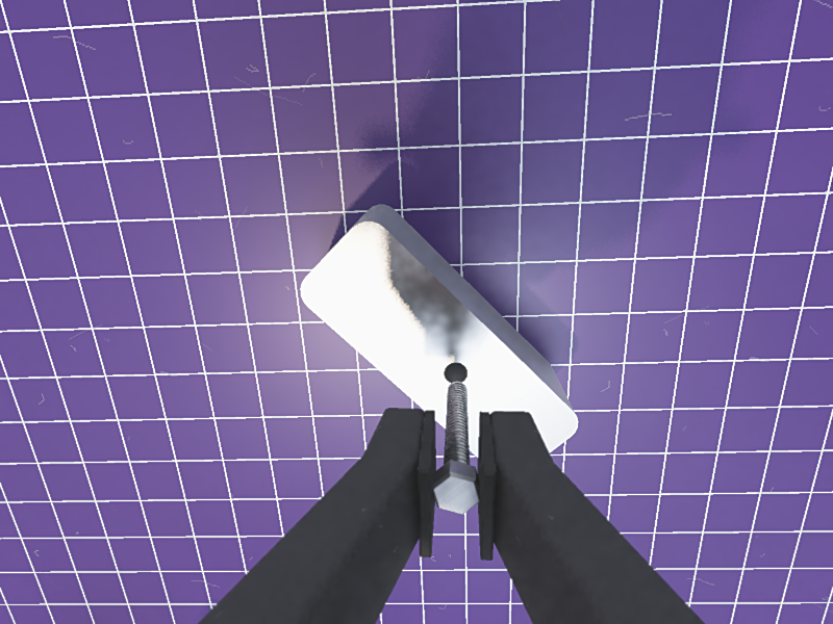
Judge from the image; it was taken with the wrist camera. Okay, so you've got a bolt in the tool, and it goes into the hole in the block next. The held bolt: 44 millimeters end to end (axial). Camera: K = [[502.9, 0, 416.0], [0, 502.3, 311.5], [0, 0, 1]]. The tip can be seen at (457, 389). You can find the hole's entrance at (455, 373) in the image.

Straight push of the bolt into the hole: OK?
Not yet. Tilt the bolt's back end 3° to the right, pivoting on its tip. Then slide it straight in.
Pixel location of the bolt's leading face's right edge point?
(467, 389)
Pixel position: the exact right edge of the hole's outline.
(468, 372)
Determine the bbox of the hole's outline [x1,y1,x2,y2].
[443, 362, 468, 384]
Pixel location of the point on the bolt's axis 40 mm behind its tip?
(456, 481)
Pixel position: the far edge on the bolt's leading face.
(458, 398)
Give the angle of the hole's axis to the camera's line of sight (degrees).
27°
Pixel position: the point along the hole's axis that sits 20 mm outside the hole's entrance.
(458, 406)
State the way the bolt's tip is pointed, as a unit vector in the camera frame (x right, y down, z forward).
[0.08, -0.33, 0.94]
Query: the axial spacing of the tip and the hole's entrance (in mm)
11 mm
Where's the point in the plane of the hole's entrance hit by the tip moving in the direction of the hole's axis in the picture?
(455, 372)
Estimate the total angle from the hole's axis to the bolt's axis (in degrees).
3°
